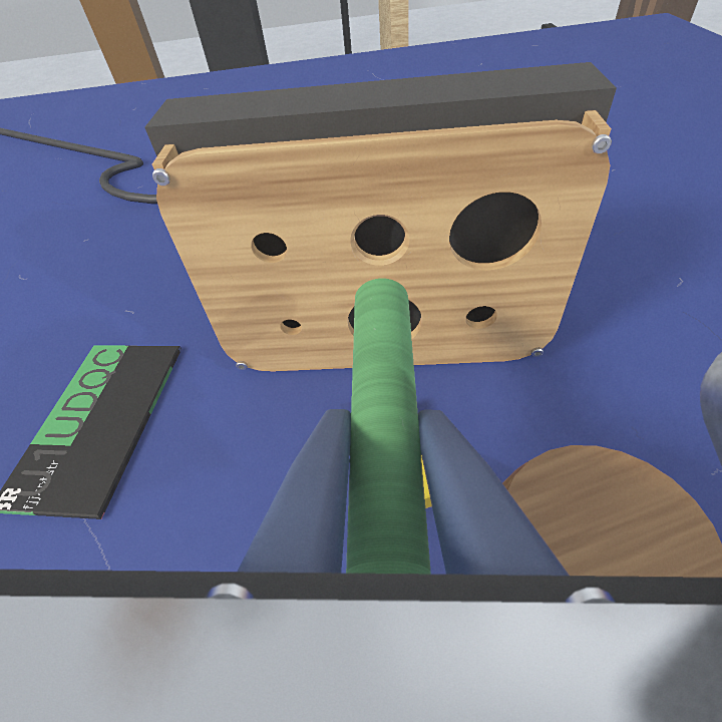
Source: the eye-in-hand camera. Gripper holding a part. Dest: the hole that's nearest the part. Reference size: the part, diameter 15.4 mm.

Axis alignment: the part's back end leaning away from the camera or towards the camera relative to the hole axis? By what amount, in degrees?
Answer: Away, 0.6°

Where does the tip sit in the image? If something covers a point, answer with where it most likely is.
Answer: (381, 294)

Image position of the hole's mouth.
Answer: (379, 241)

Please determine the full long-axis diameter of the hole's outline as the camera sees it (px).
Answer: 52 px

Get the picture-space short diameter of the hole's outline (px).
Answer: 44 px

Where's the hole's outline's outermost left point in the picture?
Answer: (354, 242)

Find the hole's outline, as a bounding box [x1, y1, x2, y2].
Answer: [354, 218, 405, 262]

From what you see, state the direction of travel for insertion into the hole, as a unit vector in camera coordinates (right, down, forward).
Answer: [0.01, -0.75, 0.66]

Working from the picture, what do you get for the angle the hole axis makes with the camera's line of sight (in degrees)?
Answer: 34.0°

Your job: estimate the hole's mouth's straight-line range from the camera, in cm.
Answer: 15.4 cm

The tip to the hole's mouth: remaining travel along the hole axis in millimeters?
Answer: 25.3 mm

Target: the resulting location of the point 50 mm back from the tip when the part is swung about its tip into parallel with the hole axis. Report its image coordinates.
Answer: (385, 443)

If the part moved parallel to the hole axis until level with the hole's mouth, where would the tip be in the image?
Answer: (380, 244)
